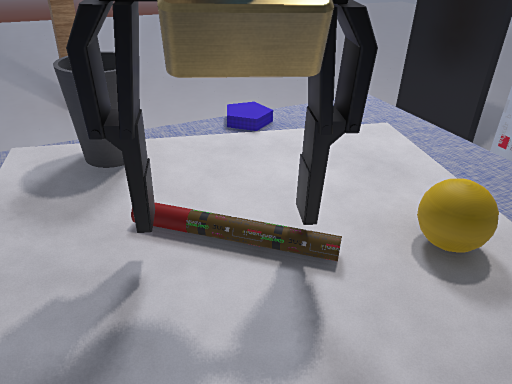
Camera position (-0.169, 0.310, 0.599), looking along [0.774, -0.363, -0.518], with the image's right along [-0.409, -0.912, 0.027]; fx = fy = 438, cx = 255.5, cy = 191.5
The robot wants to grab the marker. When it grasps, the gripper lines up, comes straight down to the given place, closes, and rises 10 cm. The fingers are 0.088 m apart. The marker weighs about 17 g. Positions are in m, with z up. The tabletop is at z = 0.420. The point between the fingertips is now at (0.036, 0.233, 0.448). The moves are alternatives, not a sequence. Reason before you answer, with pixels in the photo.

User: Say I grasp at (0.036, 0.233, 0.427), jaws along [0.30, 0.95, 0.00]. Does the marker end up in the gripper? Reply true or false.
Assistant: Open fingertips: (157, 248) and (296, 241)
Their height above the table: 0.007 m
Way in: a finger hits the marker at (299, 230).
Answer: false

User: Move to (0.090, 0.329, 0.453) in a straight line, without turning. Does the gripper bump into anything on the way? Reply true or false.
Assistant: Path of the gripper's tip: (227, 217) to (49, 198)
Height above the table: 0.028 m to 0.033 m
Nothing is in the way.
Answer: false

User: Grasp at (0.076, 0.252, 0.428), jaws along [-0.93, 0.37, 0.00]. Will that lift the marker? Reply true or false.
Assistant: Open fingertips: (186, 184) and (172, 258)
Their height above the table: 0.008 m
Way in: clear.
The fingers overlap it by 0.008 m from their tips.
Width at the pads: 0.024 m
Once gripped, the pads press on it head-on.
Weight: about 17 g
Center of mass: (232, 228), 0.035 m horizontally from the middle of where it's gripped
The pads can hold that.
Answer: true

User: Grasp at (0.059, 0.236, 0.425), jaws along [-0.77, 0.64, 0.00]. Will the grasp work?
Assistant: Open fingertips: (184, 271) and (231, 196)
Their height above the table: 0.005 m
Way in: clear.
The fingers overlap it by 0.011 m from their tips.
Width at the pads: 0.015 m
Once gripped, the pads press on it head-on.
Weight: about 17 g
Center of mass: (232, 228), 0.015 m horizontally from the middle of where it's gripped
The pads can hold that.
Answer: Yes

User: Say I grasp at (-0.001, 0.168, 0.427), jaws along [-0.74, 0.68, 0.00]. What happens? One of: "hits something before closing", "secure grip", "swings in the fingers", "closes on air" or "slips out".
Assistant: Open fingertips: (335, 304) and (356, 217)
Their height above the table: 0.007 m
Way in: clear.
The fingers overlap it by 0.009 m from their tips.
Width at the pads: 0.015 m
Once gripped, the pads press on it head-on.
Weight: about 17 g
Center of mass: (232, 228), 0.068 m horizontally from the middle of where it's gripped
The pads can hold that.
Answer: secure grip
